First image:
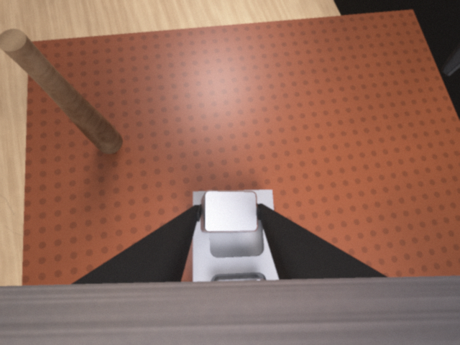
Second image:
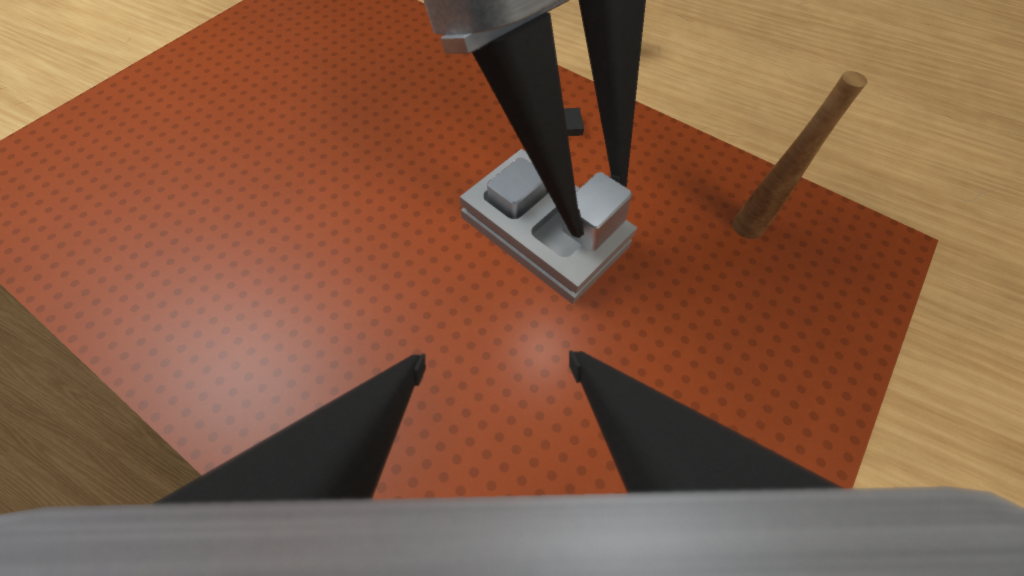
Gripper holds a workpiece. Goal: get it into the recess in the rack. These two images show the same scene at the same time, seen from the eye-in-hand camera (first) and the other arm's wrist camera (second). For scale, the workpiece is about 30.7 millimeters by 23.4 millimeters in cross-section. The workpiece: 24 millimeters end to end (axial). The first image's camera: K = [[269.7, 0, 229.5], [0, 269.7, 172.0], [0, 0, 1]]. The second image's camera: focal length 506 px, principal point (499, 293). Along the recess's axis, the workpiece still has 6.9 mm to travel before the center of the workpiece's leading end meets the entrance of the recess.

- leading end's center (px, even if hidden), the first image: (224, 214)
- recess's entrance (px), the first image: (236, 234)
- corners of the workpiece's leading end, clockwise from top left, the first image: (202, 197), (245, 198), (246, 231), (201, 231)
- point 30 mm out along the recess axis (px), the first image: (241, 232)
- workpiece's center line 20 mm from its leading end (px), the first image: (230, 211)
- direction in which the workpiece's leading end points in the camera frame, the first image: [-0.18, 0.23, 0.96]
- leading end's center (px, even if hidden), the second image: (594, 224)
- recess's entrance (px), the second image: (566, 227)
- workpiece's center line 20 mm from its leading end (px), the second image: (597, 202)
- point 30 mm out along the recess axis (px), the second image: (573, 192)
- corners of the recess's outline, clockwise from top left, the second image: (527, 231), (566, 197), (604, 223), (565, 260)
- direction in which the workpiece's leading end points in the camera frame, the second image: [0.08, 0.45, 0.89]
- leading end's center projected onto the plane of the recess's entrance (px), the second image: (591, 231)
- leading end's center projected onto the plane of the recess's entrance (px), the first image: (224, 215)
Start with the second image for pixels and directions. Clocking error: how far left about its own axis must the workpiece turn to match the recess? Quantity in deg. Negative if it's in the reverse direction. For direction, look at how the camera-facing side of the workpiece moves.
-1
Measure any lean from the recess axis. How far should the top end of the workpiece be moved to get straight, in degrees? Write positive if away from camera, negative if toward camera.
+5°
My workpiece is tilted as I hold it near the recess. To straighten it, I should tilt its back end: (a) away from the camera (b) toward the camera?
a
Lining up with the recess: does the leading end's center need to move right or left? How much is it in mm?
left, 14.8 mm
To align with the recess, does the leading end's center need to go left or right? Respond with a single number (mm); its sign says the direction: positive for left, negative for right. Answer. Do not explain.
+14.8
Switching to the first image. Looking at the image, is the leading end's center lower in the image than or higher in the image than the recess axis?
higher
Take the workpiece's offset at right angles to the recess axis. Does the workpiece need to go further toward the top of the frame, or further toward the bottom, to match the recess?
Further toward the bottom
